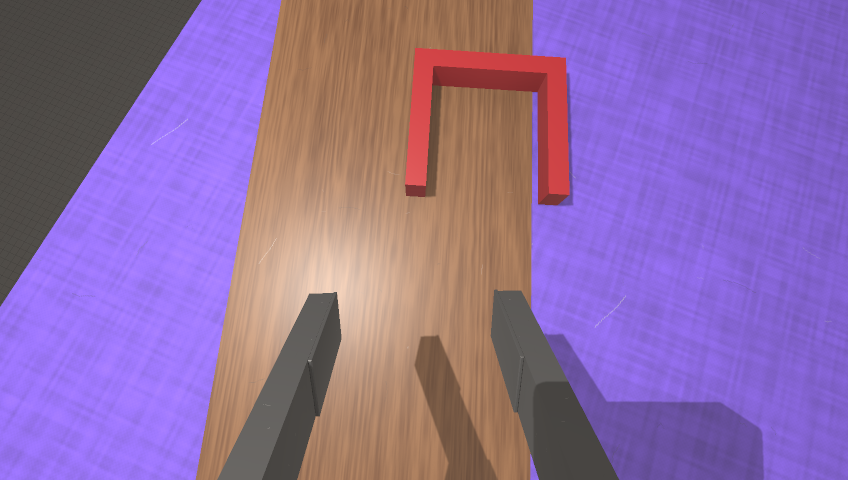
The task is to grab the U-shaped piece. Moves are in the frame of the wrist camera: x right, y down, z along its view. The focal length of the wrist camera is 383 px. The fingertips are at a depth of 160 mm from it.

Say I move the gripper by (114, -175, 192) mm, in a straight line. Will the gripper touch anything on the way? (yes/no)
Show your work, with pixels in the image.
Path of the gripper's tip: (416, 314) to (544, 83)
Height above the table: 138 mm to -9 mm
After 205 mm, a finger hits the U-shaped piece at (564, 132).
Answer: yes

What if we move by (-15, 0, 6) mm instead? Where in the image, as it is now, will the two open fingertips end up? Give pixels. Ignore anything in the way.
(308, 312) and (456, 310)

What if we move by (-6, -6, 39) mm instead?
(343, 288) and (466, 286)

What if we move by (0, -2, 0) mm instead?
(339, 310) and (492, 308)

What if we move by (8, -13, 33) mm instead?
(370, 276) and (496, 275)

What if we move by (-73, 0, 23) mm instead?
(197, 306) and (332, 304)

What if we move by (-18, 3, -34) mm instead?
(260, 345) and (455, 342)

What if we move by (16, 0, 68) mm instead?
(392, 293) and (499, 291)

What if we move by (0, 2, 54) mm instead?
(360, 300) and (475, 299)
